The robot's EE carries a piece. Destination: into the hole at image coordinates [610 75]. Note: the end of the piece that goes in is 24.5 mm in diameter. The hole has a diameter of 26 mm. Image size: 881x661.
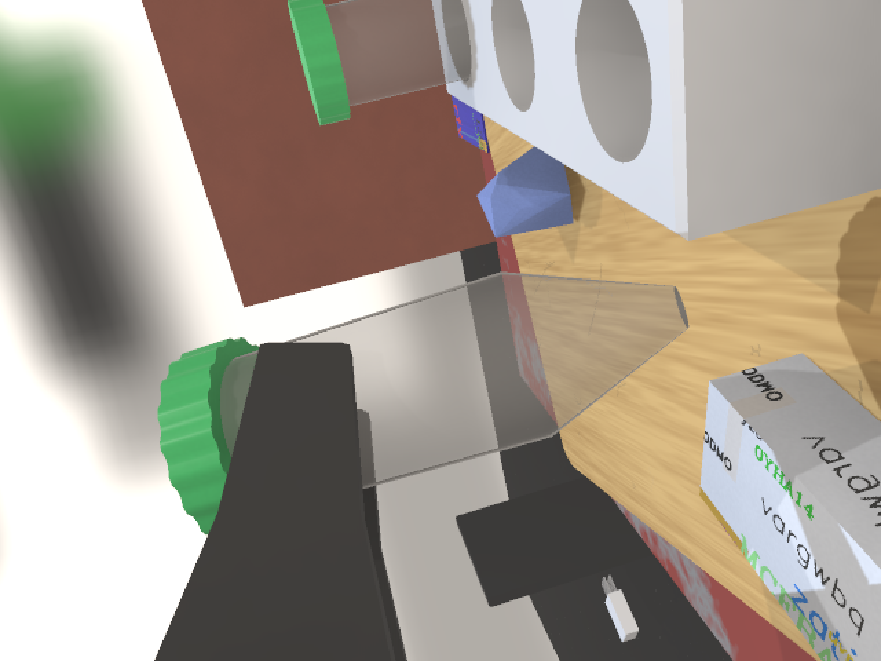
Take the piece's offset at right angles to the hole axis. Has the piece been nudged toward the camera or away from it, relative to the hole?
Toward it

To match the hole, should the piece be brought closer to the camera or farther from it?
Farther

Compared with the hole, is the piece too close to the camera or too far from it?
Too close

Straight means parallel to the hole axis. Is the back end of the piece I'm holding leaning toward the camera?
No.

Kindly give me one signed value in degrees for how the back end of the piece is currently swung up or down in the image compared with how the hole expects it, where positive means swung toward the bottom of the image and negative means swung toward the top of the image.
+4°

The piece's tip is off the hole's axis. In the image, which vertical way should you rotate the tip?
Down

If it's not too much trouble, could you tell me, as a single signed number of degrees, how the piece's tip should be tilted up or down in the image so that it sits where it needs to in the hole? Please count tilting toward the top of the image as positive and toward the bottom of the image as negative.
-4°

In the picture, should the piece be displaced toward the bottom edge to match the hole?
No

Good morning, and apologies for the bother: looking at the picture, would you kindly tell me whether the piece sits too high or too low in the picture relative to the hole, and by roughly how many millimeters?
Too low, by 34 mm
